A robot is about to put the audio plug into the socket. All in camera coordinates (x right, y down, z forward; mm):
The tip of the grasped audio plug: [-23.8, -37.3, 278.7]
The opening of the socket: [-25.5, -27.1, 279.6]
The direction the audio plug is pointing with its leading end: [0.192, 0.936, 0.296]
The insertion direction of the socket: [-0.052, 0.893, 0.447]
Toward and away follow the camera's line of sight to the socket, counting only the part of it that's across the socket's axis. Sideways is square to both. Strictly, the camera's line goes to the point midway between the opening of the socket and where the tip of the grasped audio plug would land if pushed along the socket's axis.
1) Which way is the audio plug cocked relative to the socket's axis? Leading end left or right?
Right
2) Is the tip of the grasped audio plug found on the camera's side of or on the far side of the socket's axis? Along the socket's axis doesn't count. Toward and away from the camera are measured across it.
Far side
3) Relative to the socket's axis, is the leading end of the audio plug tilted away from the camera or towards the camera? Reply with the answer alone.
Towards
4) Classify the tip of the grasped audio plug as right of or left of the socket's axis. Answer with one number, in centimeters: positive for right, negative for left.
0.1
